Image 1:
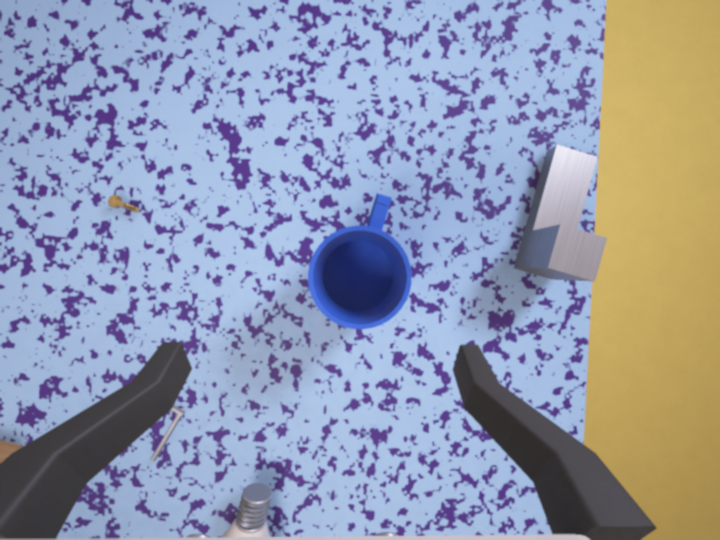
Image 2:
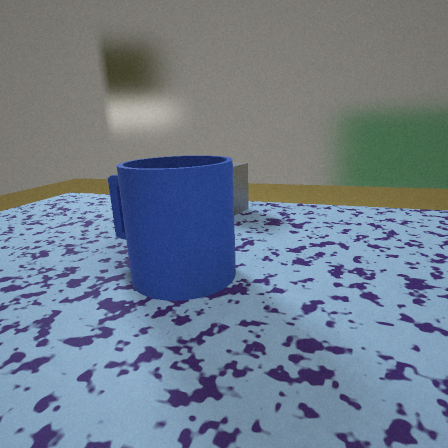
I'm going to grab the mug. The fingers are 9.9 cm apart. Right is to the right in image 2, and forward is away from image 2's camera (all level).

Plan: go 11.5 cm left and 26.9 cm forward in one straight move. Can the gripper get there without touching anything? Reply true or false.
true
